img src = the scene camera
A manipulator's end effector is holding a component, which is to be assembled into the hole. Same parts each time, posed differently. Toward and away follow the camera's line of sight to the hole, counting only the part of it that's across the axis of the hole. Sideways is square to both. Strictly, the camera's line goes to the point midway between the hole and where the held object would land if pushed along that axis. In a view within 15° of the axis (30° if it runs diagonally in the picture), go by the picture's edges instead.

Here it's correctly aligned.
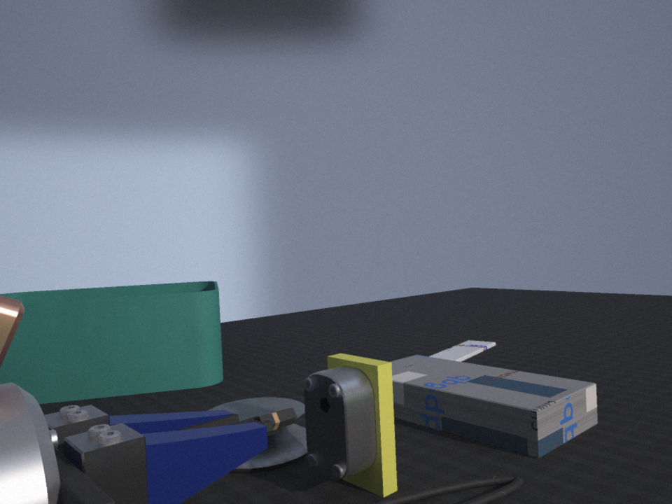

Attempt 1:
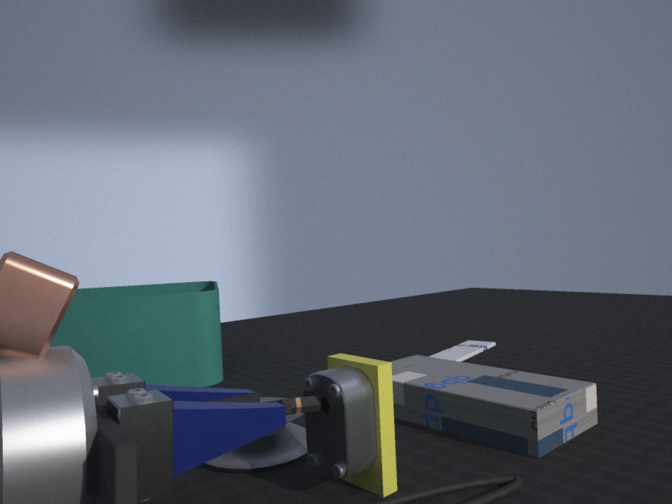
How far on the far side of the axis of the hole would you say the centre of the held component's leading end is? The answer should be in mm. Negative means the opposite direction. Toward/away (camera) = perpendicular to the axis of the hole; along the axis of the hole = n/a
1

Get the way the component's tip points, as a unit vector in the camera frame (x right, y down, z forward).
[0.96, -0.04, 0.27]

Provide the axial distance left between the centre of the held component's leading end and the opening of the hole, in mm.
1 mm

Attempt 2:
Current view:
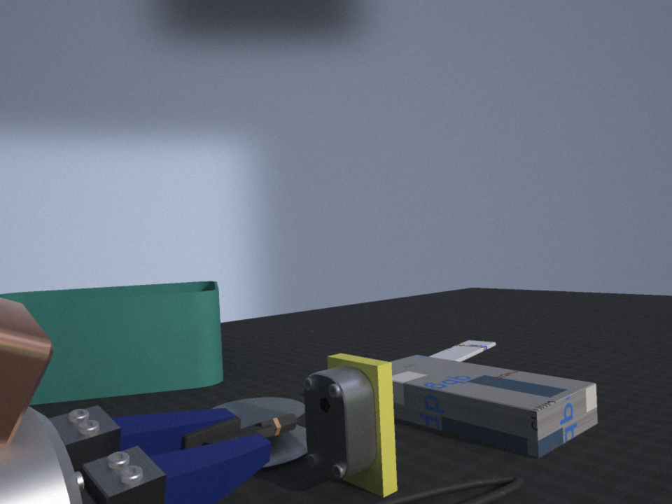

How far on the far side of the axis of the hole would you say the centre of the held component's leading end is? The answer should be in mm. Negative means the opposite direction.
4

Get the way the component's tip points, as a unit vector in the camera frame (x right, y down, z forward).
[0.75, -0.05, 0.66]

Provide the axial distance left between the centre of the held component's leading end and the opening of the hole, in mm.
14 mm
